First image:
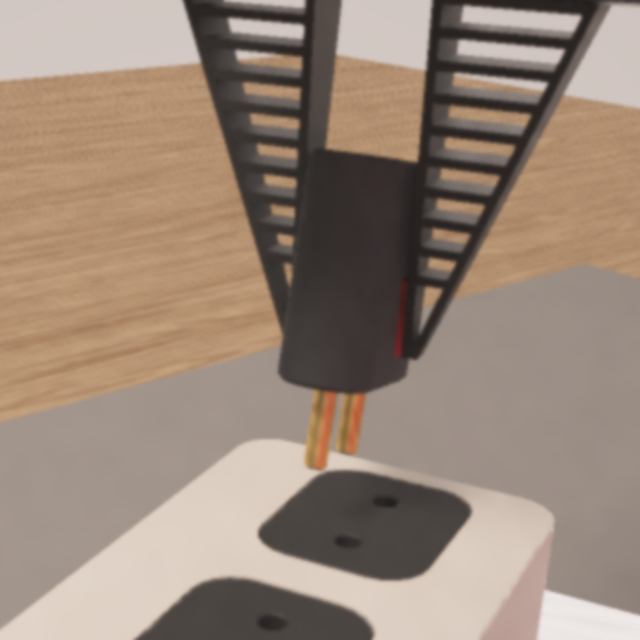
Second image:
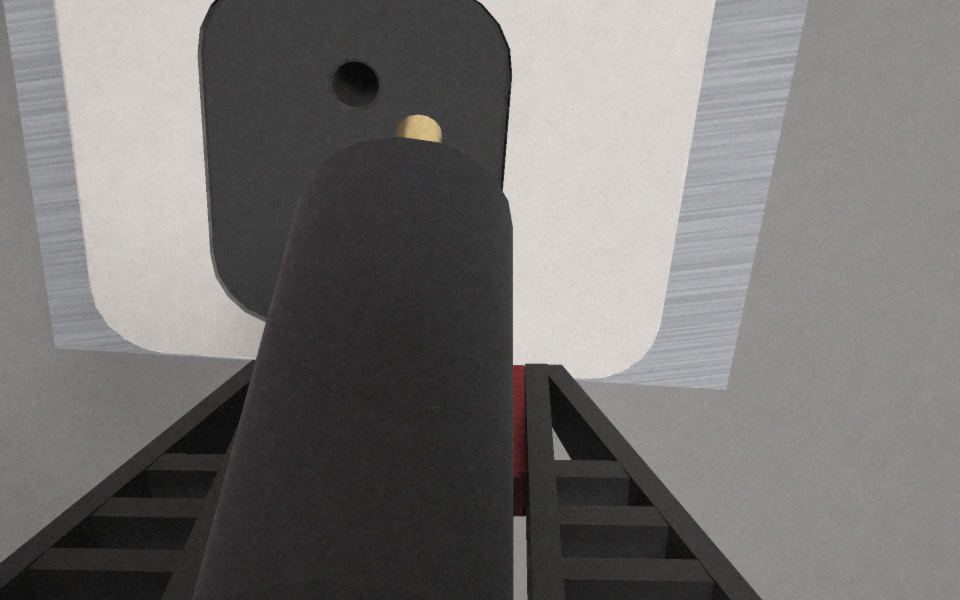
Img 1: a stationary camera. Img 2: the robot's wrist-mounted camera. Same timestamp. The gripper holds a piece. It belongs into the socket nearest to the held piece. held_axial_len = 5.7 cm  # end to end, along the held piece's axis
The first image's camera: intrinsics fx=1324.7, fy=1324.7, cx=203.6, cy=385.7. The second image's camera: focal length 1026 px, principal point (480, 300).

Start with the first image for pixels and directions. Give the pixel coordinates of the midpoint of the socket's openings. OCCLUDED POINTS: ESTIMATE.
(367, 520)

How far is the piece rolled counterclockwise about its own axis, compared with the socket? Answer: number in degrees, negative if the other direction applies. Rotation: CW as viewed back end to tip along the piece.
4

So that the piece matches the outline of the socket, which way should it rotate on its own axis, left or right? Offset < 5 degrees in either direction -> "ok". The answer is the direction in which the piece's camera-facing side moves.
ok

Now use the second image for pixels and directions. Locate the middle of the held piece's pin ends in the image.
(423, 211)

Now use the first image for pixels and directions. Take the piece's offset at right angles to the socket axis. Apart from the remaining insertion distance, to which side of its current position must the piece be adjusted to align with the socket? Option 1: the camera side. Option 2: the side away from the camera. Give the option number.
1

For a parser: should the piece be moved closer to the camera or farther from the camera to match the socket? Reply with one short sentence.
It should be moved closer to the camera.

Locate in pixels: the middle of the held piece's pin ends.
(330, 460)

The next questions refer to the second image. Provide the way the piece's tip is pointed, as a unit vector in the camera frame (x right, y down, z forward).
[0.02, -0.66, 0.75]

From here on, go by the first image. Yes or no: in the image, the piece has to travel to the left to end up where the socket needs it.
No

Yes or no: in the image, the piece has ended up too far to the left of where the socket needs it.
Yes

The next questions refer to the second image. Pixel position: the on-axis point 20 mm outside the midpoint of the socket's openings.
(328, 245)

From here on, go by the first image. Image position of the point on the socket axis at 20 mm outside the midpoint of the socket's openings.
(375, 423)

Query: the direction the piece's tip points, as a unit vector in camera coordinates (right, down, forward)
[-0.14, 0.98, 0.17]

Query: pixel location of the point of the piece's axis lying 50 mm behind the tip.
(372, 197)

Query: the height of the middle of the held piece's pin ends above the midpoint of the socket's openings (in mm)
11 mm

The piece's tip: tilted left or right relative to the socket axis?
Left

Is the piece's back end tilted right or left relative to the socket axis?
Right

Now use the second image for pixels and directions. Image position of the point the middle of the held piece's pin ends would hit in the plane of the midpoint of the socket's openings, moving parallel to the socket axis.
(429, 174)

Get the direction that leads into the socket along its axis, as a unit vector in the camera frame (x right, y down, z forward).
[0.01, -0.47, 0.88]

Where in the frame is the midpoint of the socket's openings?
(354, 169)

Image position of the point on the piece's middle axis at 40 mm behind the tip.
(387, 540)

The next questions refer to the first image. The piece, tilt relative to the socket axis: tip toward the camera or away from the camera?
Toward

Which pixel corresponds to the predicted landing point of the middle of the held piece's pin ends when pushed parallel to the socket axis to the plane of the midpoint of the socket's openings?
(327, 509)
